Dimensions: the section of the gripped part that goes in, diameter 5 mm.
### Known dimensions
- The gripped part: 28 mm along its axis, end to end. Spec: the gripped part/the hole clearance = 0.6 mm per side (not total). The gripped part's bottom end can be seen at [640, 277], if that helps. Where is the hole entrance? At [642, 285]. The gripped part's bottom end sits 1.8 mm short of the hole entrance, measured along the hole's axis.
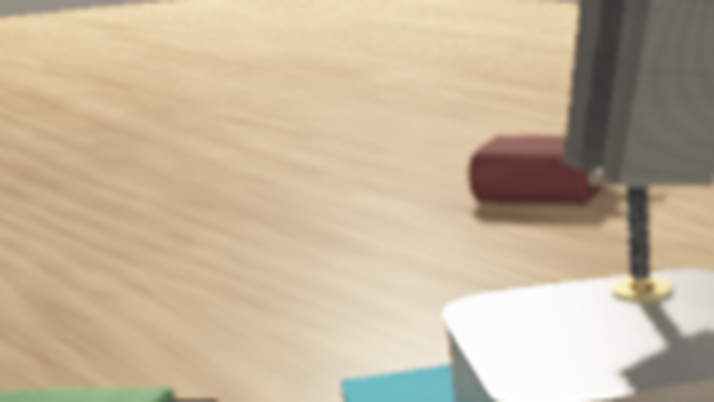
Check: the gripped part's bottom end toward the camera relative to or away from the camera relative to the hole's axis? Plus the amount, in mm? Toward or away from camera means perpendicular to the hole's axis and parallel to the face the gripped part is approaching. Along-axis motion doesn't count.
Hard to tell from this view: probably between 9.0 mm toward and 1.0 mm away. I'd look again from closer, or from another side.

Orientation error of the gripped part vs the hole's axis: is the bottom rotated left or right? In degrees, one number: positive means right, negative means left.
-0.2

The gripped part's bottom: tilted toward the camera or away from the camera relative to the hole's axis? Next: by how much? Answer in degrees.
Unclear from this view: probably between 4.0 degrees toward and 26.0 degrees away. I'd look again from closer, or from another side.
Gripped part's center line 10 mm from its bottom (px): [638, 229]
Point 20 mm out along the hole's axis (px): [638, 187]
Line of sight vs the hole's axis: 71.9 degrees
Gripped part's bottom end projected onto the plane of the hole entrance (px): [640, 286]
